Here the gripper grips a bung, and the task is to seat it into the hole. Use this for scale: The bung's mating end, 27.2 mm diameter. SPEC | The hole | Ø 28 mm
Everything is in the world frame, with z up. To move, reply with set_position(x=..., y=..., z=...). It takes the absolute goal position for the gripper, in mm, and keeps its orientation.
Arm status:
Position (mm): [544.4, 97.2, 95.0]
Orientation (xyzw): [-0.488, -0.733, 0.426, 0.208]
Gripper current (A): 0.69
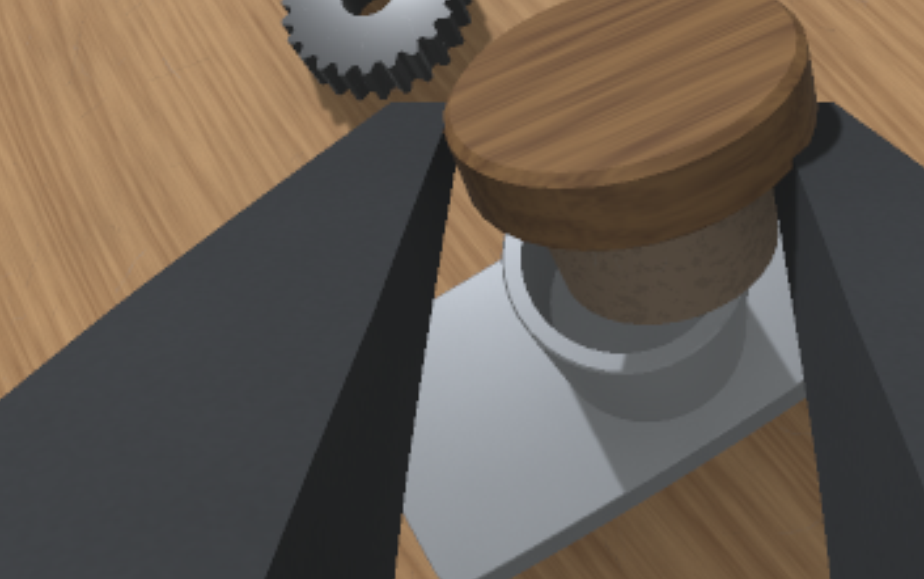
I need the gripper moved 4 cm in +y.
set_position(x=544.4, y=137.2, z=95.0)
